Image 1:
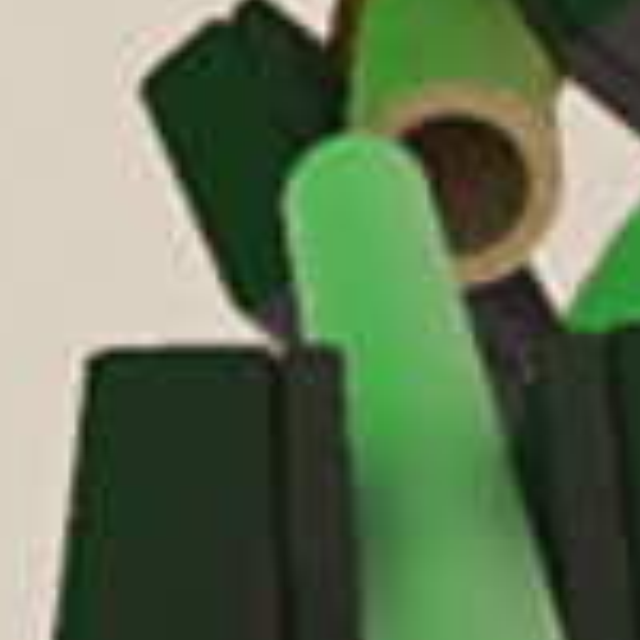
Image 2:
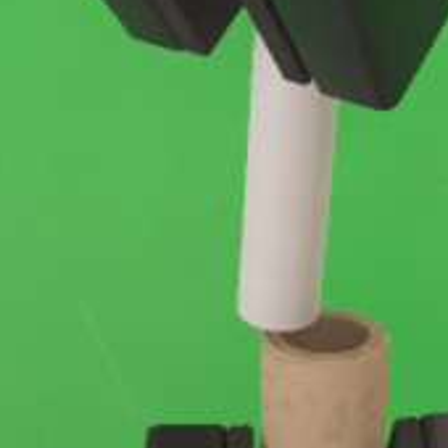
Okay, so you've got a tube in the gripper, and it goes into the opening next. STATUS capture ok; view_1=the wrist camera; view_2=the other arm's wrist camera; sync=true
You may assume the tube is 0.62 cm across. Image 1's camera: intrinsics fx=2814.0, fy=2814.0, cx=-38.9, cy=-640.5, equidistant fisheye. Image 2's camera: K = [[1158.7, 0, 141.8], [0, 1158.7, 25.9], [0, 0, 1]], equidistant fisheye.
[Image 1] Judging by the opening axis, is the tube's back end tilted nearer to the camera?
No
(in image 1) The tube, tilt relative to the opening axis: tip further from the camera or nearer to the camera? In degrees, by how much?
2° nearer
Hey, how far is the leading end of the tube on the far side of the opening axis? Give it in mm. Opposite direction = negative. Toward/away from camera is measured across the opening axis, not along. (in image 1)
+0.5
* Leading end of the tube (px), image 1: (356, 201)
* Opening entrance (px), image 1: (453, 186)
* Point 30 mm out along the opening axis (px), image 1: (455, 477)
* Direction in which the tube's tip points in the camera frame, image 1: [0.05, -0.08, 1.00]
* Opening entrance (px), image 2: (325, 333)
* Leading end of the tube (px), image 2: (278, 310)
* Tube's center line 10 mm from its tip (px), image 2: (287, 192)
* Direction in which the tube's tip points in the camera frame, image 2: [-0.02, 0.96, 0.28]
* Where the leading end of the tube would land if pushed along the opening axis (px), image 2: (277, 321)
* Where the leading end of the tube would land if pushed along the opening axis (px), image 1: (357, 194)
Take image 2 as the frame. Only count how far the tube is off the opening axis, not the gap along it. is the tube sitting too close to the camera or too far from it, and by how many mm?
too far from the camera, 2.1 mm
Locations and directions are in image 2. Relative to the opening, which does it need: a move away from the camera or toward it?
toward
